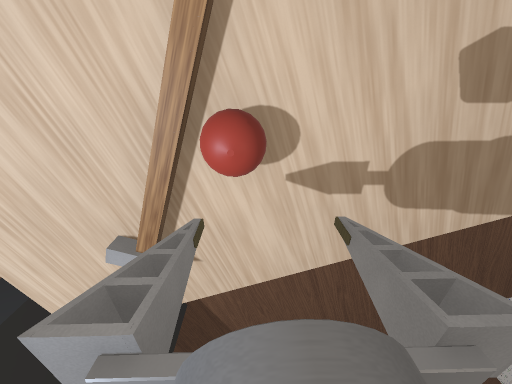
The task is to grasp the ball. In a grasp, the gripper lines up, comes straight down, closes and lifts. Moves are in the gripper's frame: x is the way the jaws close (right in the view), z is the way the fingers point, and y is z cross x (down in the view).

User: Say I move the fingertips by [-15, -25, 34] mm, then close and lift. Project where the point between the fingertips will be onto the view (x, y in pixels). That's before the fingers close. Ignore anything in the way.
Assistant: [245, 164]

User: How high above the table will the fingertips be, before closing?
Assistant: 41 mm

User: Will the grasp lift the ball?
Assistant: No.
